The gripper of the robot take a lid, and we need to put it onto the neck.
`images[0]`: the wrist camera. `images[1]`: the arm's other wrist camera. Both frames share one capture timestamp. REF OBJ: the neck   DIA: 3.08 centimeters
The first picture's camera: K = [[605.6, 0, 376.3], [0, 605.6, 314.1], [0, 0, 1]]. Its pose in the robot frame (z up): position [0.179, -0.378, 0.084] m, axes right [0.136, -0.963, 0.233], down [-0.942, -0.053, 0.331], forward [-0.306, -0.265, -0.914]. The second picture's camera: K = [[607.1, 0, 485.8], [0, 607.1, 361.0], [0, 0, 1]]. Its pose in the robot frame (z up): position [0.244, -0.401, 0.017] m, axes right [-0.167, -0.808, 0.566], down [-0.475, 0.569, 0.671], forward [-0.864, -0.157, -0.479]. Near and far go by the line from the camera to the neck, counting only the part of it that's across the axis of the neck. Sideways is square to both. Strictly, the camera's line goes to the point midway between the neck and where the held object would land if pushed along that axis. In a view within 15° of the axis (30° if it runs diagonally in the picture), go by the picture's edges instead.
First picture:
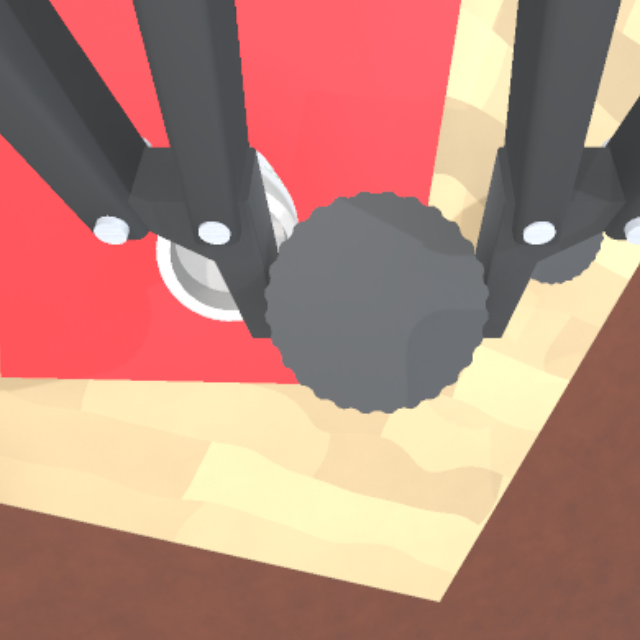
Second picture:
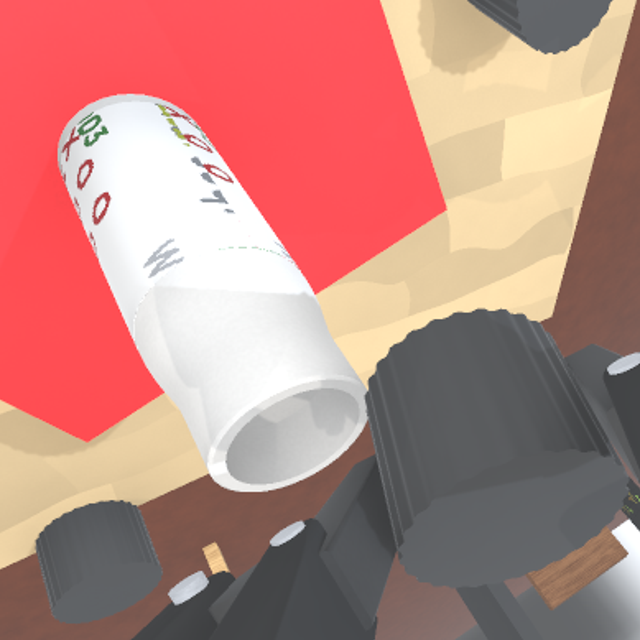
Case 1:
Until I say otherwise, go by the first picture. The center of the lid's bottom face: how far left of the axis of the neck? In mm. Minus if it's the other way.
-25.0
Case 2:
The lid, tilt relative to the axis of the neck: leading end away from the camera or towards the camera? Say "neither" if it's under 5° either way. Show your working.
Leading end at (376, 291)
30 mm back along its center line: (376, 304)
If it were straight, that would be at (417, 343)
The difference has a component of 48.2 px towards the camera
At about 5.39 px/mm, that's 48.2 / 5.39 = 8.9 mm
Its back end leans asin(8.9 / 30) = 17° that way, so its leading end points away from the camera
Answer: Away
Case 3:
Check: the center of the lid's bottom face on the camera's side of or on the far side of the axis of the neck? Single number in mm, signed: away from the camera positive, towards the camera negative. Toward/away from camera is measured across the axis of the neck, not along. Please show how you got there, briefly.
The first picture: leading end at (376, 291), neck at (231, 255)
The second picture: leading end at (464, 386), neck at (296, 438)
Let g be the gap along the axis, d the offset away from the first picture's camera, and s the offset to the right in the first picture
s ≈ 25.0 mm
In the first picture it looks 8.8 mm out along the axis: 0.24 g + 0.9 d - 0.38 s = 8.8
In the second picture it looks 6.6 mm out along the axis: 0.84 g + 0.41 d - 0.35 s = 6.6
Solving: g = 9.6 mm, d = 17.8 mm
Answer: 17.8
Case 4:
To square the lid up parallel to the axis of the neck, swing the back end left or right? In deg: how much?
7° right
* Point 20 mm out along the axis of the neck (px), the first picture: (233, 281)
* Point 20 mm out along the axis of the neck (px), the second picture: (346, 526)
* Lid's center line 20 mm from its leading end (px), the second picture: (497, 472)
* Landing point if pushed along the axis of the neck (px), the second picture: (437, 351)
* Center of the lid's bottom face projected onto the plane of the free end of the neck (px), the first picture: (367, 278)
